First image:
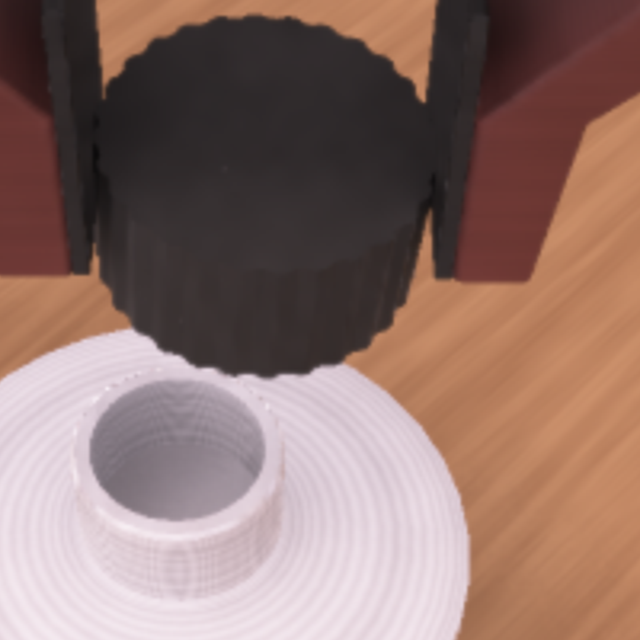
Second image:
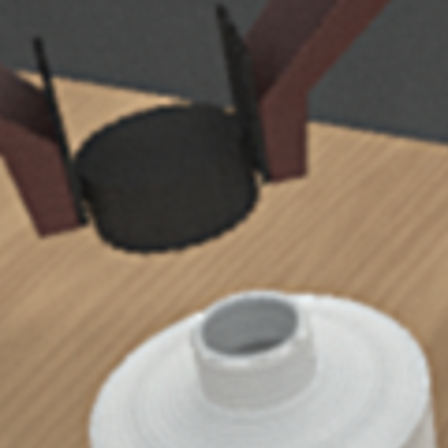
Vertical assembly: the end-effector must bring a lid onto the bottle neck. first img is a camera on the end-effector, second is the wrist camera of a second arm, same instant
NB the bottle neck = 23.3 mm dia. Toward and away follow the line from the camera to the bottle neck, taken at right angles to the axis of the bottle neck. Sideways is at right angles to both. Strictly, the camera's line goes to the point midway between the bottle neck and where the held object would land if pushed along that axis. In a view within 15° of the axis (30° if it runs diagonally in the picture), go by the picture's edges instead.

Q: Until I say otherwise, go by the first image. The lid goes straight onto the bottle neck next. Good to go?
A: Not yet. Tilt the lid's rear end 4° to the left and 3° away from the viewer, pivoting on its leading end. Shift the lid 8.3 mm to the left. Then push it straight on.
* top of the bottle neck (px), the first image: (177, 448)
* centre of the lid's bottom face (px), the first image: (255, 249)
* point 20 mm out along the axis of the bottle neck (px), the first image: (170, 324)
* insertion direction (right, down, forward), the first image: [-0.01, 0.51, 0.86]
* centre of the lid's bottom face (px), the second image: (179, 208)
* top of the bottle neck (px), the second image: (249, 325)
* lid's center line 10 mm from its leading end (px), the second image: (165, 162)
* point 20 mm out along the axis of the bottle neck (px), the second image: (234, 243)
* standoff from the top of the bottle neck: 30.6 mm
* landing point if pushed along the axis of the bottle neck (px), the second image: (207, 336)
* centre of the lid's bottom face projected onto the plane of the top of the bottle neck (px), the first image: (254, 448)
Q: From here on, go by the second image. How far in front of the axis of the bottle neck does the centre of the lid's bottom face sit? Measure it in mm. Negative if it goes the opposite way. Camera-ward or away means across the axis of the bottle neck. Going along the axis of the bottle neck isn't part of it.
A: 0.7
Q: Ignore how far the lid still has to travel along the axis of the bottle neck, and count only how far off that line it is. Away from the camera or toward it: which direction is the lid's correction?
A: Away from the camera.
